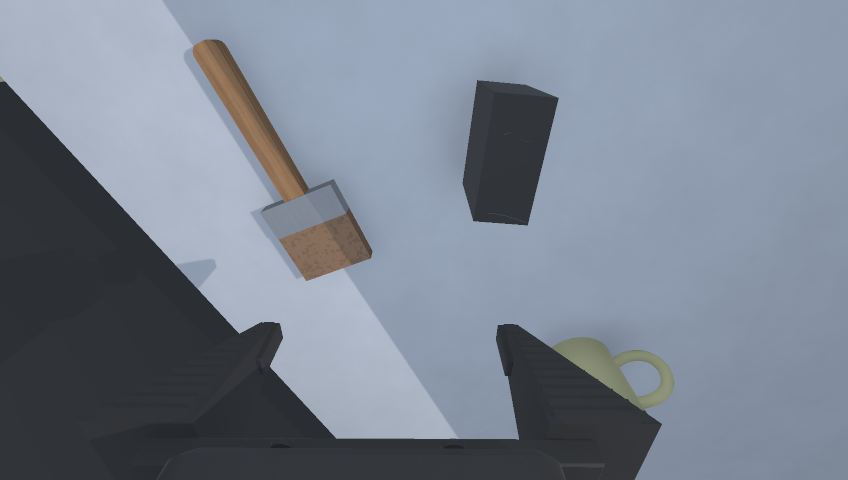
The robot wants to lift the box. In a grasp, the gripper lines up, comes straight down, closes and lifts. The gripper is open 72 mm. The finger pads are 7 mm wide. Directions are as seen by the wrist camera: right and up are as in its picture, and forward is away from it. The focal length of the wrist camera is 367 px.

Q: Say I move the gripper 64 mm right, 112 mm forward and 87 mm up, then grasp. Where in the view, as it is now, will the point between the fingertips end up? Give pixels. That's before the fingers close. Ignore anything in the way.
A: (506, 151)

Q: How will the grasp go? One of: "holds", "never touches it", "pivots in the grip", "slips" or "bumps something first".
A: holds
